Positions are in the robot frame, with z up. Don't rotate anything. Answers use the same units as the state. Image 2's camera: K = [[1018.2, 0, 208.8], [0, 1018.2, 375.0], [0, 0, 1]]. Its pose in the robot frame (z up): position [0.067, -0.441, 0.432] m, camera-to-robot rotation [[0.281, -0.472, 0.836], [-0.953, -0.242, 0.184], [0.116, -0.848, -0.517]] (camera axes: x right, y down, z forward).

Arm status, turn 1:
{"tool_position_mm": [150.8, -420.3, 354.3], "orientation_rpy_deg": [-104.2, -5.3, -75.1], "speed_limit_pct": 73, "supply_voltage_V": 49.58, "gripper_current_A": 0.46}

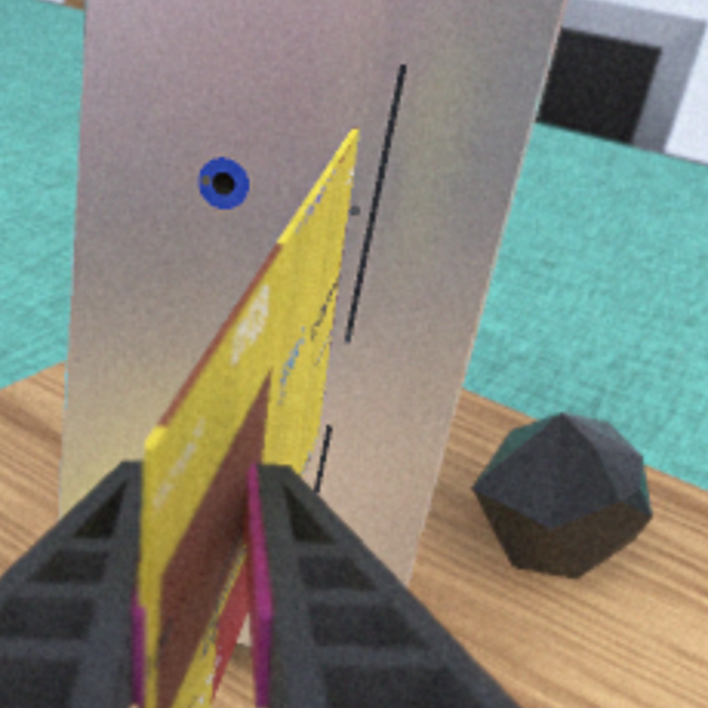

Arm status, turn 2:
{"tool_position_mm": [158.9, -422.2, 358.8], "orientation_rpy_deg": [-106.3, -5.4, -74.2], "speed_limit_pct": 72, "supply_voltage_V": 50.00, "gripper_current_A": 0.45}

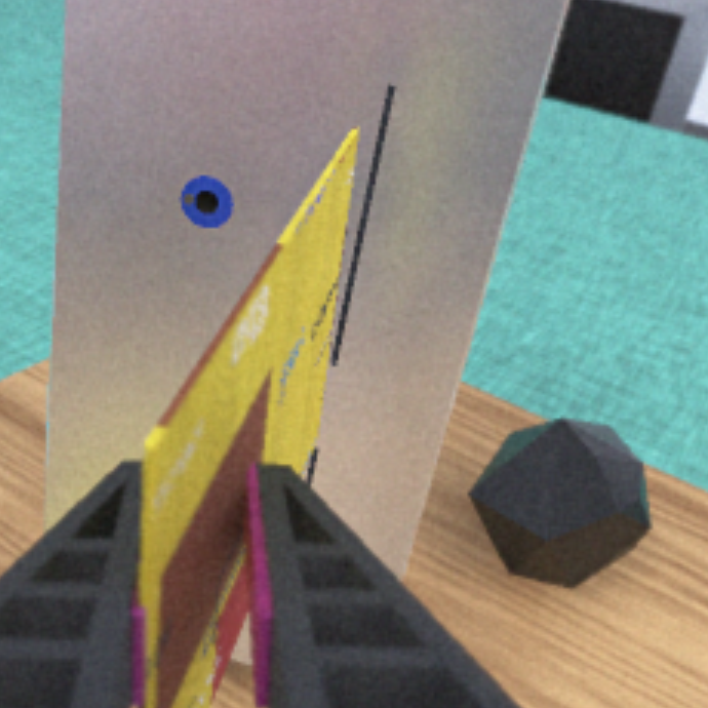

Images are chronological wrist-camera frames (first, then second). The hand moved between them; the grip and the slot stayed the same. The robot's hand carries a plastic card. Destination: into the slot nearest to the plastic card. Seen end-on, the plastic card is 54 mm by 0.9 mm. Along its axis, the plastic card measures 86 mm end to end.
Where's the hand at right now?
[158.9, -422.2, 358.8]
